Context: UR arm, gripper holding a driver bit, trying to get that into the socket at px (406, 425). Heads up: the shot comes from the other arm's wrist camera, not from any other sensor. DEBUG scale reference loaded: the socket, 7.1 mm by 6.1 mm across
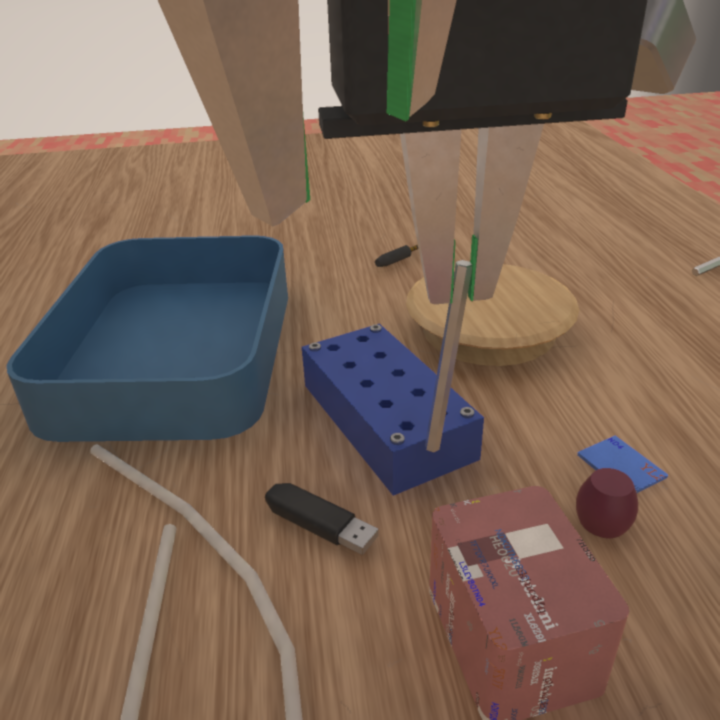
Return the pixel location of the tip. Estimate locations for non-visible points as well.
[431, 448]
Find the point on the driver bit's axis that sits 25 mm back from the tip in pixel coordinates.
[440, 399]
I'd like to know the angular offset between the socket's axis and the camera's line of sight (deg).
51
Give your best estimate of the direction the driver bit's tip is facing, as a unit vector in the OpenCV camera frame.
[-0.09, 0.86, 0.50]
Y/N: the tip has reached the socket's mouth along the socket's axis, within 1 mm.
yes
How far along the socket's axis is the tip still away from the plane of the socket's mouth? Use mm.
1 mm
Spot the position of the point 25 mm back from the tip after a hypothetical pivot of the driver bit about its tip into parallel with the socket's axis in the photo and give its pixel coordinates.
[433, 401]
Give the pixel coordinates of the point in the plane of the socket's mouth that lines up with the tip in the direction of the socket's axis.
[431, 449]
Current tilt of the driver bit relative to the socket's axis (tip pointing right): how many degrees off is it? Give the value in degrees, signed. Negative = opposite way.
-6
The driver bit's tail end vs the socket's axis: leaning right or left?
right
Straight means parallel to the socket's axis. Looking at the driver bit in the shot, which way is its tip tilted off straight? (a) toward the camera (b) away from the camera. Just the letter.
a
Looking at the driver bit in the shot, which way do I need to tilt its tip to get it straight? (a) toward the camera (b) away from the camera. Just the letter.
b
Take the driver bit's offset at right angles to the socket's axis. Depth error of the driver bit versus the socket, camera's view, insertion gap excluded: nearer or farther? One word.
nearer
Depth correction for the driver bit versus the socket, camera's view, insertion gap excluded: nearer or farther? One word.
farther
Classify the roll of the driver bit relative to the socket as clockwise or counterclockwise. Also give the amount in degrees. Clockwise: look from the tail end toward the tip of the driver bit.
20° clockwise
